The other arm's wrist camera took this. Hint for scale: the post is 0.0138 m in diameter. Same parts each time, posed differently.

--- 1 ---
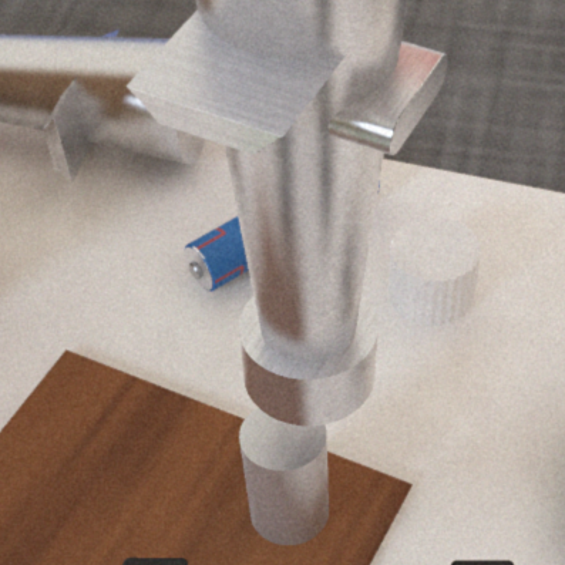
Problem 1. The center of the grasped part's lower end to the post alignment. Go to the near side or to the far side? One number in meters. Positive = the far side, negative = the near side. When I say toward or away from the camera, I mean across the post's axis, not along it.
-0.0021
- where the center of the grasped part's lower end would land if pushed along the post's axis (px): [311, 421]
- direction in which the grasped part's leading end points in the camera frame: [0.01, 0.54, 0.84]

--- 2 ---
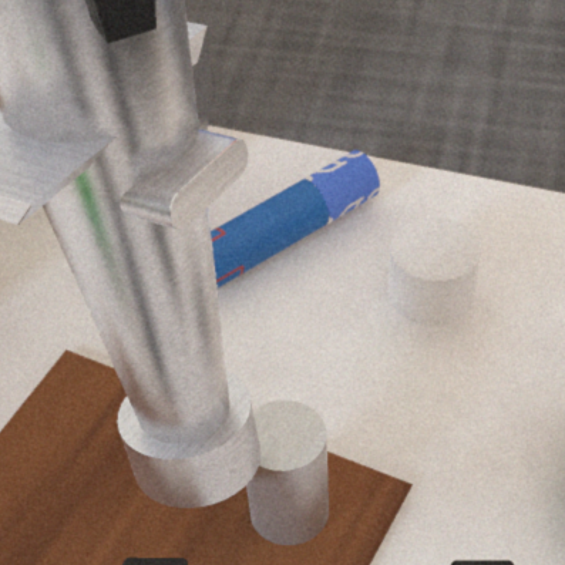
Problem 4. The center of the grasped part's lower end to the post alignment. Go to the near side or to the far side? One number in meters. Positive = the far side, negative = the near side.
0.0039
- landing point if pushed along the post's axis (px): [199, 467]
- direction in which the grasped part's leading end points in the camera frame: [0.10, 0.65, 0.75]

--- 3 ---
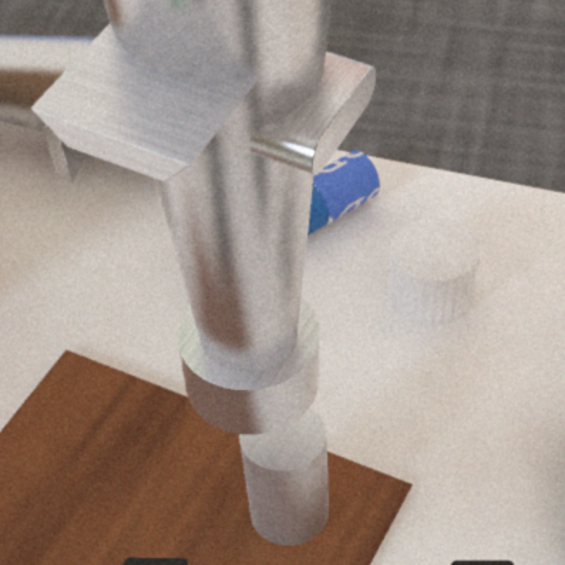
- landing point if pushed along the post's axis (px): [259, 436]
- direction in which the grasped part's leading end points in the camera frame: [0.00, 0.51, 0.86]

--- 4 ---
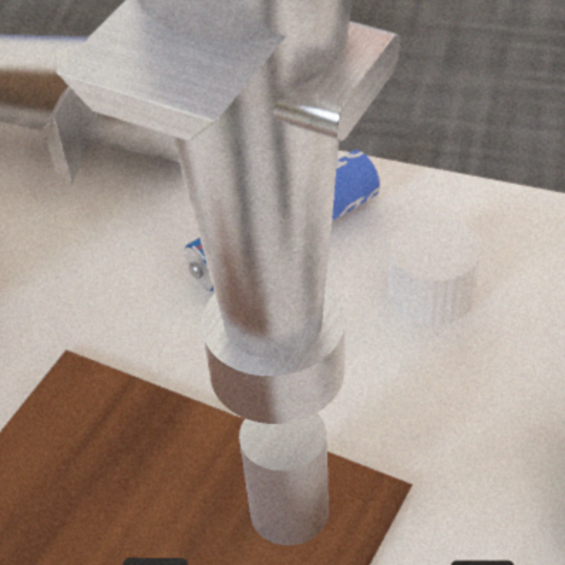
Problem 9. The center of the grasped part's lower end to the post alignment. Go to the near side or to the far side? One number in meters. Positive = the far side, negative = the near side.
0.0000
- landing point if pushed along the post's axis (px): [283, 434]
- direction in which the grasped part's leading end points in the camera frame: [0.03, 0.54, 0.84]

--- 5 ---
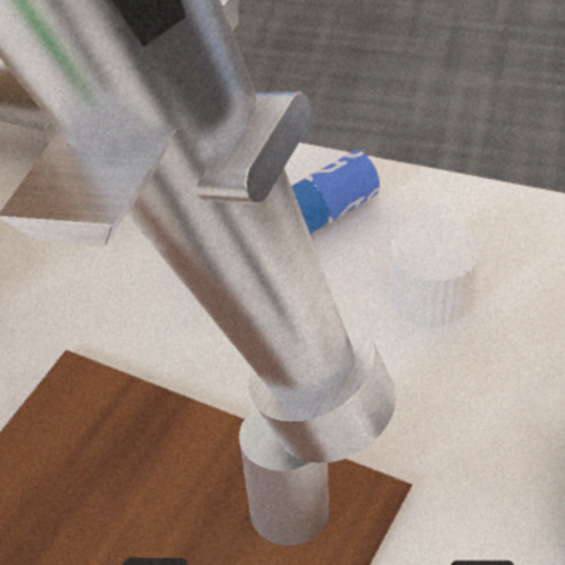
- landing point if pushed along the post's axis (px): [336, 432]
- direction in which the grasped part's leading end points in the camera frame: [0.36, 0.53, 0.77]

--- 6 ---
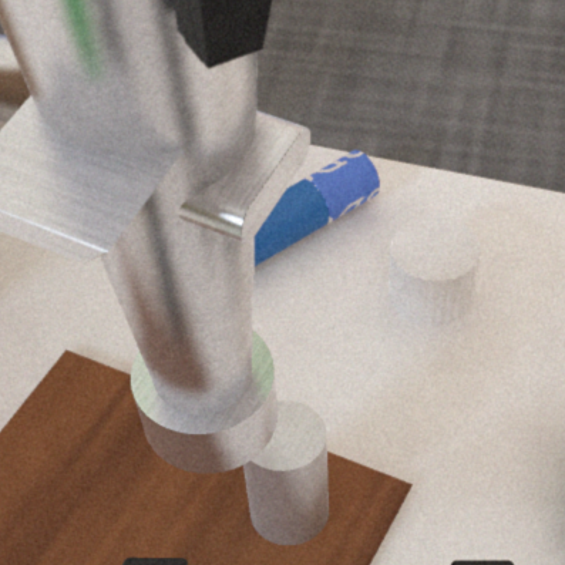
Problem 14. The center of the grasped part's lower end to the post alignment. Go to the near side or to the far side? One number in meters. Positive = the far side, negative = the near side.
0.0040
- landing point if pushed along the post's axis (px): [219, 463]
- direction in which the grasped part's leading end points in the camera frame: [0.02, 0.47, 0.88]

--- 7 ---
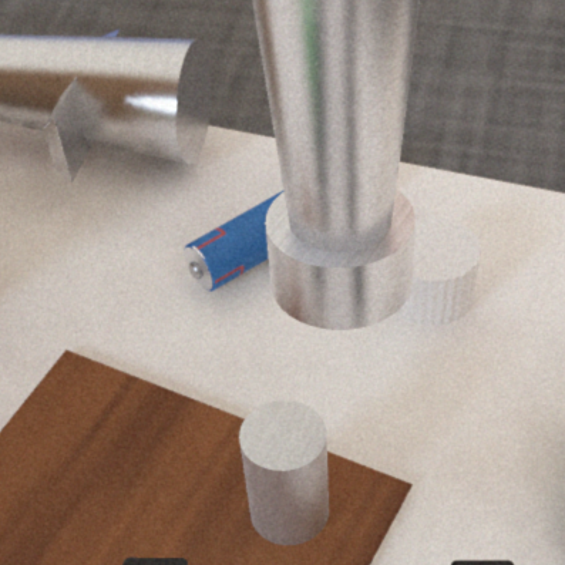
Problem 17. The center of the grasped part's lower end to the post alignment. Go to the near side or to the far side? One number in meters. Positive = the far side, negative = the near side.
-0.0056
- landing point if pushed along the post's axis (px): [342, 403]
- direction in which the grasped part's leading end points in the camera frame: [0.03, 0.62, 0.79]

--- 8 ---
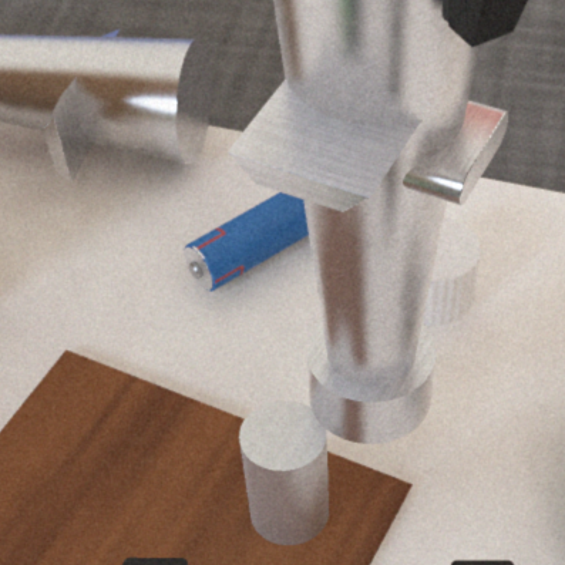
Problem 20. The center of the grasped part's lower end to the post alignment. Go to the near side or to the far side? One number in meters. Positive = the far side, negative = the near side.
-0.0072
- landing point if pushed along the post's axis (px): [370, 396]
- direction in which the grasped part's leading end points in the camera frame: [0.03, 0.54, 0.84]
